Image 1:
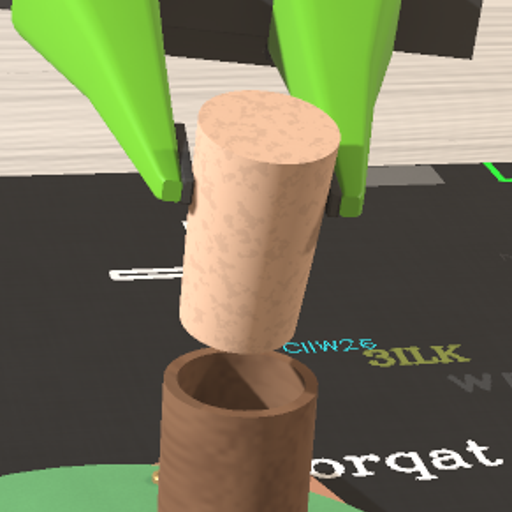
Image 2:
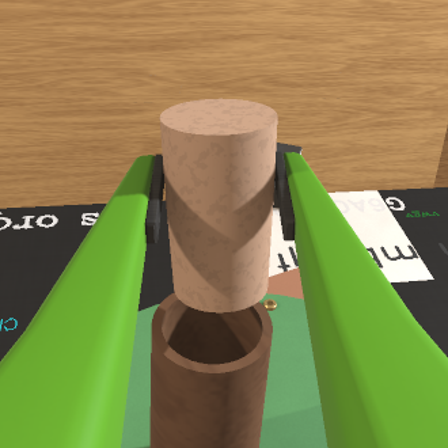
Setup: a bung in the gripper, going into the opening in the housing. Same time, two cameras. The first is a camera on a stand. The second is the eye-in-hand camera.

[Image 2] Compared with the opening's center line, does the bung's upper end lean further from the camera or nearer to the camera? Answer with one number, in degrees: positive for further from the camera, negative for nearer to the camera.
9

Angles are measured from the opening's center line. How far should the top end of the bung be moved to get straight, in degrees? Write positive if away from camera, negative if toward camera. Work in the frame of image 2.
-9°

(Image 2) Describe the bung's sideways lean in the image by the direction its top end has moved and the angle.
Left, 4°

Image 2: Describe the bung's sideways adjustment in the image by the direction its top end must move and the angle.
Right, 4°

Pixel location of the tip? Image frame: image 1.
(237, 319)

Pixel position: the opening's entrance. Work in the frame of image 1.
(241, 380)

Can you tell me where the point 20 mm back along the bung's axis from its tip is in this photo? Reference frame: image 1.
(252, 230)

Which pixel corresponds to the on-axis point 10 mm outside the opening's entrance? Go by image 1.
(244, 333)

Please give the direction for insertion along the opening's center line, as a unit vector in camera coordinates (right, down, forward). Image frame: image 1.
[-0.10, 0.89, 0.45]

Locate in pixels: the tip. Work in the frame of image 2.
(220, 285)

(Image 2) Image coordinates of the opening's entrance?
(212, 324)

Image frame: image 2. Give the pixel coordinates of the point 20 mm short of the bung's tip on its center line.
(220, 208)

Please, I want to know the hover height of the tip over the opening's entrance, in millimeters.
12.8

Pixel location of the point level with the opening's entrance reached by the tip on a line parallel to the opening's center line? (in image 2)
(218, 326)

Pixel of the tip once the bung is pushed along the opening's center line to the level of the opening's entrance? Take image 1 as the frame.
(233, 379)

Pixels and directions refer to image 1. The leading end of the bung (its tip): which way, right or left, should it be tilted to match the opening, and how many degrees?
Right, 5°

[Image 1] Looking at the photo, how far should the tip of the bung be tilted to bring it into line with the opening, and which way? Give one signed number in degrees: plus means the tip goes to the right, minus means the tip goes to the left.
5°

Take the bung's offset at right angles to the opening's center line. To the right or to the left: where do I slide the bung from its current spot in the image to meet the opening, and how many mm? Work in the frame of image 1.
To the right, 1.4 mm
